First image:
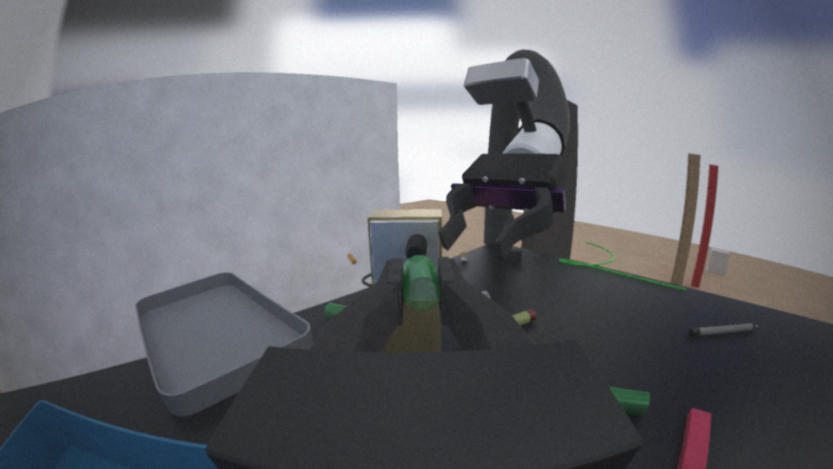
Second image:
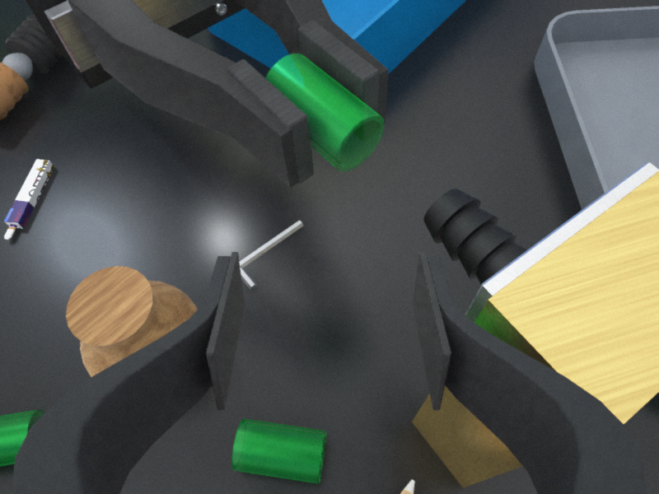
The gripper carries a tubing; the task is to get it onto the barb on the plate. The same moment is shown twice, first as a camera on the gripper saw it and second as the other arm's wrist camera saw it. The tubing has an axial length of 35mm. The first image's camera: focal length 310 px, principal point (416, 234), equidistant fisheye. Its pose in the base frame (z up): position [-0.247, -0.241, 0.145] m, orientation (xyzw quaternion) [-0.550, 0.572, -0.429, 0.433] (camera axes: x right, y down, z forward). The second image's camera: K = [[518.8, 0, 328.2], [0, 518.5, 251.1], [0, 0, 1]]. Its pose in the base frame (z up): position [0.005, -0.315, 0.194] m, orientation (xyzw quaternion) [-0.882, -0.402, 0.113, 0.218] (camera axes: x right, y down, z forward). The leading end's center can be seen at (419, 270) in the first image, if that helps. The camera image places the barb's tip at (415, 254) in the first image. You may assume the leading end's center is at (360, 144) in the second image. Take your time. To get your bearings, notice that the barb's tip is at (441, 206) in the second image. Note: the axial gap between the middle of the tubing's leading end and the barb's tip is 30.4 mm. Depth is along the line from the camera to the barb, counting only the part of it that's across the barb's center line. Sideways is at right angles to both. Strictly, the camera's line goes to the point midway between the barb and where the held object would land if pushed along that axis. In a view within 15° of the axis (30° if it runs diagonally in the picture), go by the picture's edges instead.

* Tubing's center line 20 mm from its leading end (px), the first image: (420, 283)

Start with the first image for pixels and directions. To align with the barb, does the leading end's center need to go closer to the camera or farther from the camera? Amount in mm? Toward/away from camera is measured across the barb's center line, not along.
1 mm farther
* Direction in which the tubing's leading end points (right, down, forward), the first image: [-0.04, -0.26, 0.97]
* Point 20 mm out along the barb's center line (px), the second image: (394, 159)

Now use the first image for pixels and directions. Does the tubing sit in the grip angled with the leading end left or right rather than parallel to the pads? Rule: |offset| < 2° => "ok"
Left

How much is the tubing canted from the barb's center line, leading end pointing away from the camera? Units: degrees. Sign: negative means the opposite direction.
1
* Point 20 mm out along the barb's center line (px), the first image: (413, 264)
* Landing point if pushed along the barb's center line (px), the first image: (421, 254)

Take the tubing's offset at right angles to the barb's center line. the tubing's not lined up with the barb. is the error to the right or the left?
to the right

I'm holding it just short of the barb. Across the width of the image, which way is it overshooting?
To the right.
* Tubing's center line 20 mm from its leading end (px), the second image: (316, 107)
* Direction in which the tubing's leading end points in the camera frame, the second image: [0.67, 0.65, -0.37]
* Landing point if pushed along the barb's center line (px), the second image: (429, 214)
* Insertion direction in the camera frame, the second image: [0.59, 0.71, -0.40]
